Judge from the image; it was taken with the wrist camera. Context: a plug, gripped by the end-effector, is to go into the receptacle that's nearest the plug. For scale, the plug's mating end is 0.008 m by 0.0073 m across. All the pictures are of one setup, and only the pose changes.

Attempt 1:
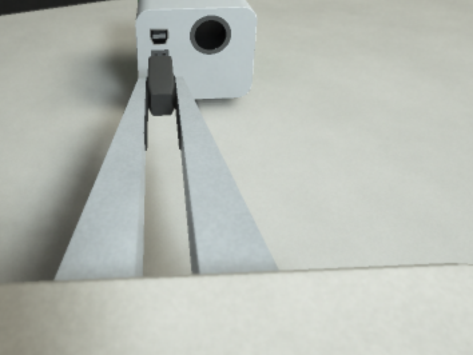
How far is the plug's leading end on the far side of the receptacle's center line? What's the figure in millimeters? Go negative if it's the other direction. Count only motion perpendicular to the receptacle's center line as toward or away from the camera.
0.0
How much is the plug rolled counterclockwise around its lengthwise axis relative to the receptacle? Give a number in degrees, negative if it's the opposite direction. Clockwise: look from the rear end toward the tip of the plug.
0
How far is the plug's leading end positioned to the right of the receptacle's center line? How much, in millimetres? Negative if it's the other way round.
0.0
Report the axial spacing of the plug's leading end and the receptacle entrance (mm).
25.7

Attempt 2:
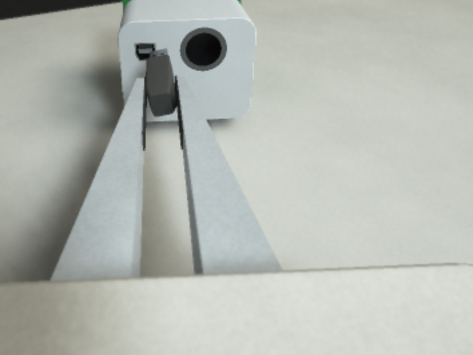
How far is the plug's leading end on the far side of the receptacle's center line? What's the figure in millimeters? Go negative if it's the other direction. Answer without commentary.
2.3
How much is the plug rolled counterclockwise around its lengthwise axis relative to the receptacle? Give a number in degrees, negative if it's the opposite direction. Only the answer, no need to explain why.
10
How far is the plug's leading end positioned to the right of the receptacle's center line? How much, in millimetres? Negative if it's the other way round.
6.6
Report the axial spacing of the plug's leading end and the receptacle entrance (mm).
0.3

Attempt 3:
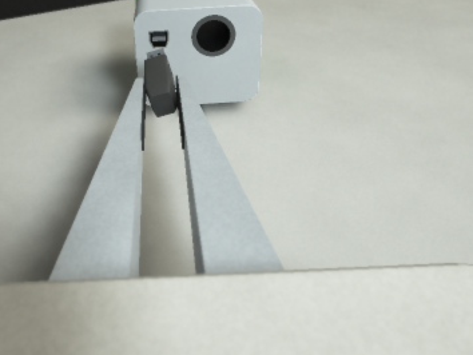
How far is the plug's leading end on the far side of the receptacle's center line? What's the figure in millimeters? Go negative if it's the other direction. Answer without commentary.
3.3
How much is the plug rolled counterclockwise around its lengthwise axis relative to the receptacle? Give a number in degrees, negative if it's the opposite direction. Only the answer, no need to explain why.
14
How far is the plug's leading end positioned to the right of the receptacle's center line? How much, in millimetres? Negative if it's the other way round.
-1.0
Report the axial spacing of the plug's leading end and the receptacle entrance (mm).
13.6

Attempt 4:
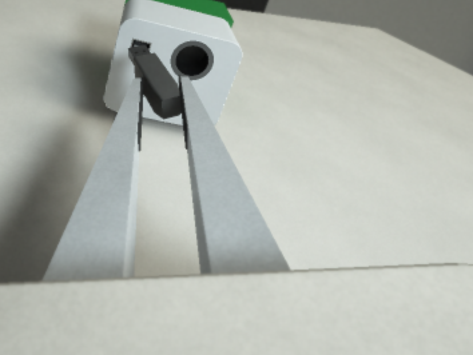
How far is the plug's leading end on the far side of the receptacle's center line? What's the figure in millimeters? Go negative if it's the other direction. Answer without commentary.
-3.6
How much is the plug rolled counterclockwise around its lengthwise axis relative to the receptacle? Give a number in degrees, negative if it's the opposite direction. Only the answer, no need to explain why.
17
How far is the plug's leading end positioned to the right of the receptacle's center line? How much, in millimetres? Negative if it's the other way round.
-1.3
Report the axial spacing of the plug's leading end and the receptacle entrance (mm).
14.0
